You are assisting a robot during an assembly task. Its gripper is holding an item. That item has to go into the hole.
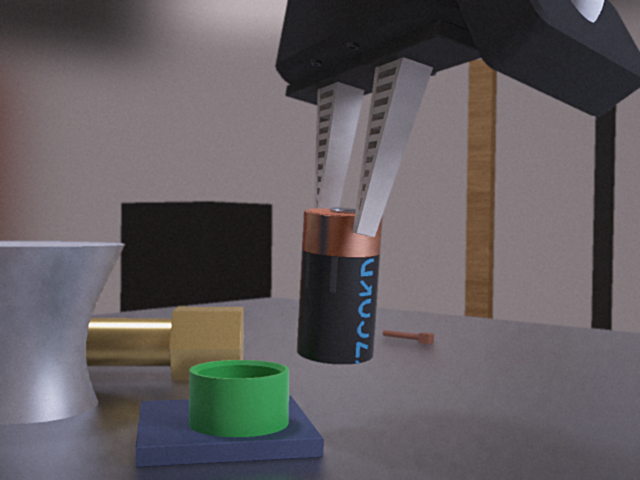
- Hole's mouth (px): (239, 368)
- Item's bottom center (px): (334, 353)
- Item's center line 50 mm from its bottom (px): (341, 238)
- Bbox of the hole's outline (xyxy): [197, 361, 281, 377]
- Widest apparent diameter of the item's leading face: 77 px
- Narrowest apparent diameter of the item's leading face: 22 px
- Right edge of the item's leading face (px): (373, 355)
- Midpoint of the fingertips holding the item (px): (342, 234)
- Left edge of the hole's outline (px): (197, 368)
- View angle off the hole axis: 79°
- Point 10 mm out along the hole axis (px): (239, 344)
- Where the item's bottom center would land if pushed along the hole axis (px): (334, 363)
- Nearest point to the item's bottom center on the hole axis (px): (239, 358)
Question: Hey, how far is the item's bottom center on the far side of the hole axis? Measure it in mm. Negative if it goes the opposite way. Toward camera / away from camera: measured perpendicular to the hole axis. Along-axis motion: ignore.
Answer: 13.0
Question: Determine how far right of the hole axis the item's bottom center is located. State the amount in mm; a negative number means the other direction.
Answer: 39.8
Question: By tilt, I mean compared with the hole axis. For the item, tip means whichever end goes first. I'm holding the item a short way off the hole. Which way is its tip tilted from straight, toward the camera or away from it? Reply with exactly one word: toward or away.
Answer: away
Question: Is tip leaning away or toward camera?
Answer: away
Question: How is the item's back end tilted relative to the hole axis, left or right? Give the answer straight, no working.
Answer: Right
